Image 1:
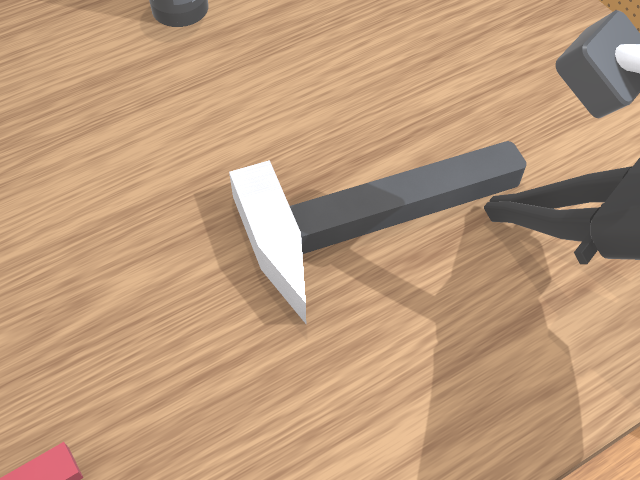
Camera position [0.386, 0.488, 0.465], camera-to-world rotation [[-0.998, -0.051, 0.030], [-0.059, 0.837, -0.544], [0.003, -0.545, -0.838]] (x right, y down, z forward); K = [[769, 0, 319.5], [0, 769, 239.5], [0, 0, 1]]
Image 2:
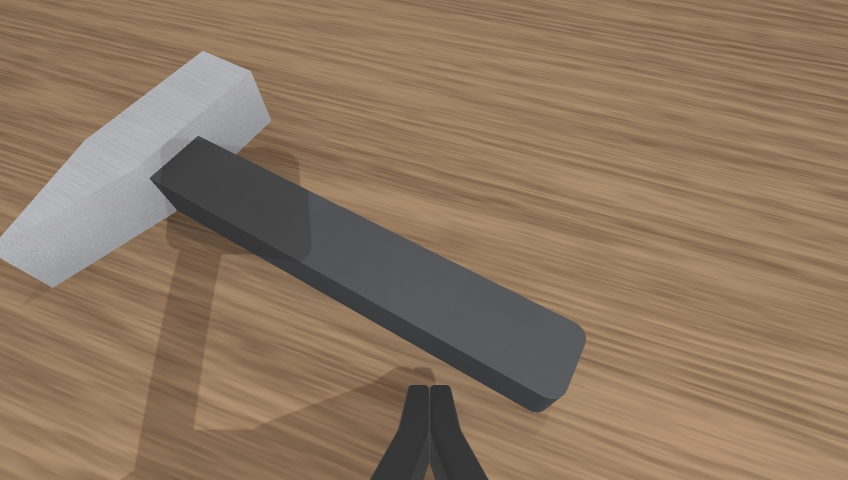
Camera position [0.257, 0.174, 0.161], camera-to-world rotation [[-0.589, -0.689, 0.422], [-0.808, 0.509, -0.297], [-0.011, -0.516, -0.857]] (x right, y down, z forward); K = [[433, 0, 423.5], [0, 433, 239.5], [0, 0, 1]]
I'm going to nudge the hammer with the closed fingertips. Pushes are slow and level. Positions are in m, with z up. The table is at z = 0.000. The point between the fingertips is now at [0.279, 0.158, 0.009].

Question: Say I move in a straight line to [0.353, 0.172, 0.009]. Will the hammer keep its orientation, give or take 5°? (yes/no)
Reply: yes

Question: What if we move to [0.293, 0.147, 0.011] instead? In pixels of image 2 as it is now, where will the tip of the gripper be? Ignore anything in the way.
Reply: [430, 350]

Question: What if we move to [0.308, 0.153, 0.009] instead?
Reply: [391, 328]

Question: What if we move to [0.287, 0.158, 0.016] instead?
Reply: [413, 378]

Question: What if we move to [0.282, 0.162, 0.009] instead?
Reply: [414, 403]

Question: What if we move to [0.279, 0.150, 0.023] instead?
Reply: [449, 379]
